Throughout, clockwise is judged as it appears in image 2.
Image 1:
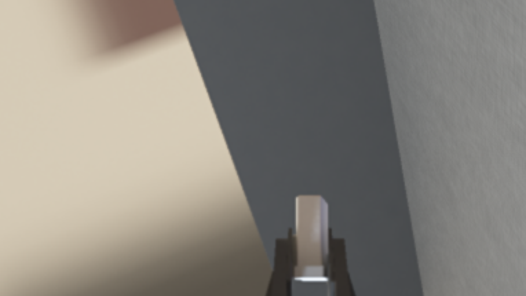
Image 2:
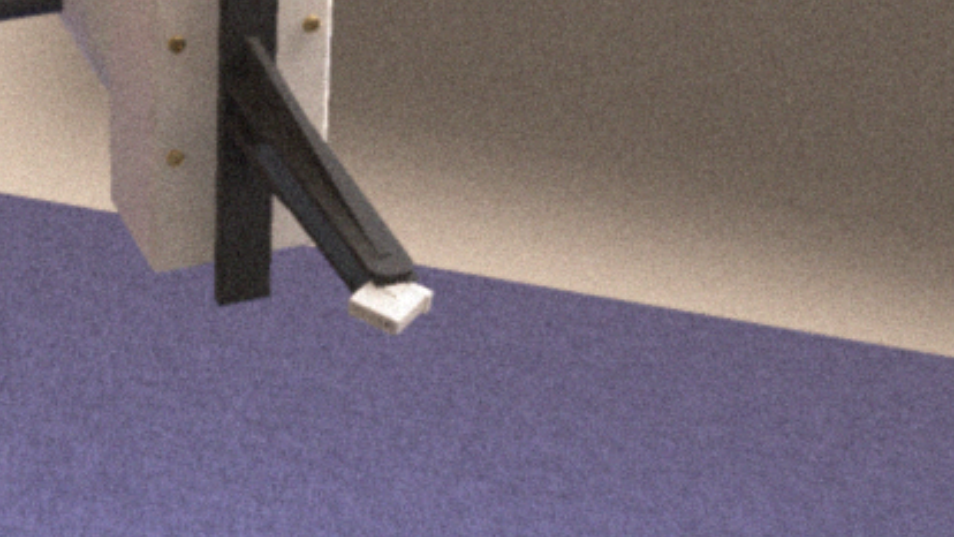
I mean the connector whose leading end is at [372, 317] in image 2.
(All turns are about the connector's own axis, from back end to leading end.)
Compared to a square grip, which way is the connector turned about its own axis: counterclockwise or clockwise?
clockwise
